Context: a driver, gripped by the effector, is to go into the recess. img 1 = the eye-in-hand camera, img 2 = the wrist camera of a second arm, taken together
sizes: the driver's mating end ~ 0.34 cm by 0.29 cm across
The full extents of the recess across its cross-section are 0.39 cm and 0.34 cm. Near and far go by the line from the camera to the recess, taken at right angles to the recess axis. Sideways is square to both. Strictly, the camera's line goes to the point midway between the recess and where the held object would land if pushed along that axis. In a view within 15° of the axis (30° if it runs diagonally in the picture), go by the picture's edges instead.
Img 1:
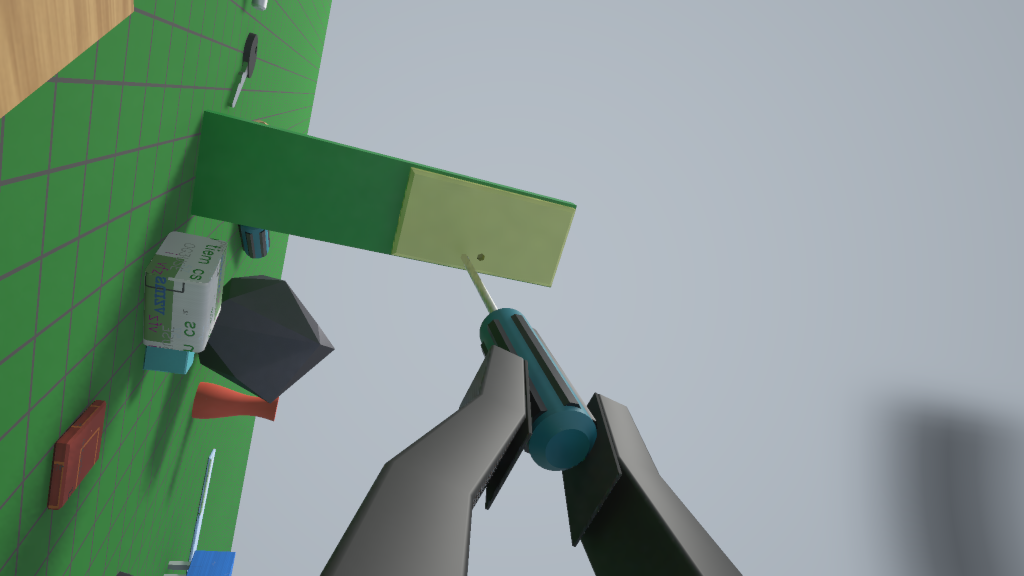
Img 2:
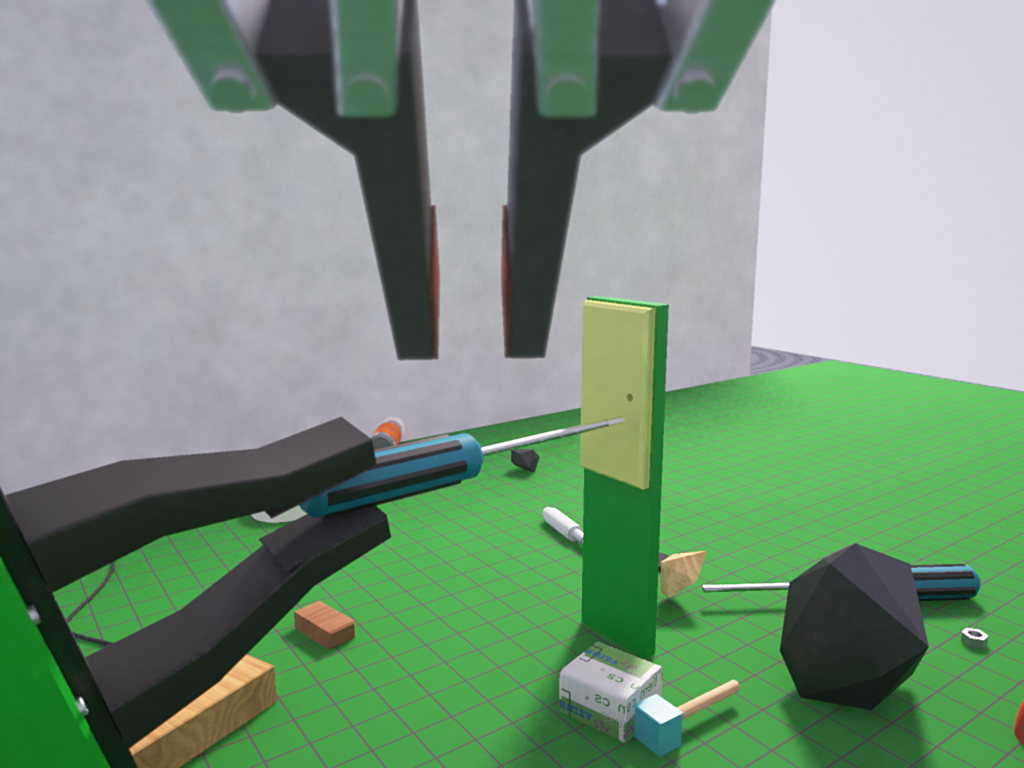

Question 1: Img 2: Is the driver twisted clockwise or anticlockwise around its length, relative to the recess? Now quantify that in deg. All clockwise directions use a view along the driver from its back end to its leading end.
Hard to tell from this view: somewhere between 34° clockwise and 0°. A closer look or another angle would help.
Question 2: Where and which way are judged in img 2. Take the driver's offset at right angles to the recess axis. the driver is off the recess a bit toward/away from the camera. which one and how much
away, 2.8 mm
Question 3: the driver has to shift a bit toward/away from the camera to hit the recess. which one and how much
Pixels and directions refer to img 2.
toward, 2.8 mm
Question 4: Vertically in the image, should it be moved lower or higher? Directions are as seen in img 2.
Higher
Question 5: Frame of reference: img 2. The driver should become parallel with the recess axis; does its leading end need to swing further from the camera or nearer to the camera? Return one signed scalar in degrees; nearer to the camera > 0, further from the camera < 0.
0
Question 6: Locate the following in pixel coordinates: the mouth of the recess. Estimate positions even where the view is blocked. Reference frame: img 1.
(480, 257)
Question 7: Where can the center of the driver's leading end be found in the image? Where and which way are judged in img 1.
(464, 256)
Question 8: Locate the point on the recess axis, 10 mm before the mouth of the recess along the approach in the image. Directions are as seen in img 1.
(485, 263)
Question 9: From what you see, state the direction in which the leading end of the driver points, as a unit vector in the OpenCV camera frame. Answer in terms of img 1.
[-0.24, -0.35, 0.91]
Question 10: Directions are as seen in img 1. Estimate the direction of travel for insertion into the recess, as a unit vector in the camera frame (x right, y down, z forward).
[-0.24, -0.35, 0.91]
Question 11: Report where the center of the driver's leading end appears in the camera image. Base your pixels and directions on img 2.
(622, 419)
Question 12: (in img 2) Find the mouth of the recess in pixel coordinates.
(629, 397)
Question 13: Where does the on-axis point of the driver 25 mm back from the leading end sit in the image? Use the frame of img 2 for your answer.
(580, 429)
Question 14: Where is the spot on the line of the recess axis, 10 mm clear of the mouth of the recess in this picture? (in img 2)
(613, 401)
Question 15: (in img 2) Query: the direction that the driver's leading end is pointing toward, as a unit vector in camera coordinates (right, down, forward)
[0.78, -0.13, 0.61]
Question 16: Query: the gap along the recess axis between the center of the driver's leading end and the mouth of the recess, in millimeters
4.5
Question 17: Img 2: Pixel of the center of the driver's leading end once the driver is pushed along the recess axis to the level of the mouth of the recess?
(629, 417)
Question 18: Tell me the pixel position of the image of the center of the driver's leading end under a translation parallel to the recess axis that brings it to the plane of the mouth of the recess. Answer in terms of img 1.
(462, 253)
